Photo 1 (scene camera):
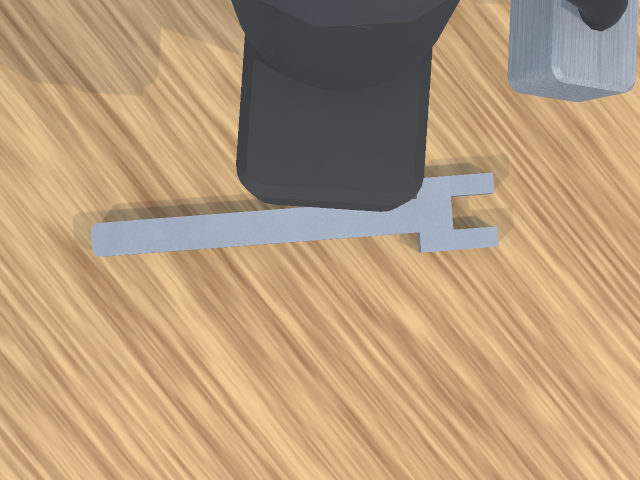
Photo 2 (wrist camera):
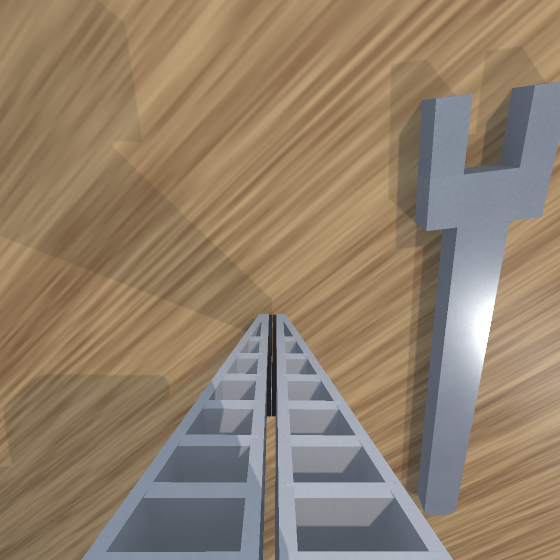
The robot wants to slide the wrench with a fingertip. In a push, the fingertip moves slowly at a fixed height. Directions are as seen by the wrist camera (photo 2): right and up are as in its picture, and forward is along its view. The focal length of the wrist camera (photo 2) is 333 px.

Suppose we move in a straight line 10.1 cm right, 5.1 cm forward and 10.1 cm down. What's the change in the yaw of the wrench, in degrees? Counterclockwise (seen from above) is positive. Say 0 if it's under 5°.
12

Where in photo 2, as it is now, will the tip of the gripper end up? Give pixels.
(478, 518)

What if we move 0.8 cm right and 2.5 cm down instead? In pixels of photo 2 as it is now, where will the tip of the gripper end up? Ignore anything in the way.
(295, 402)
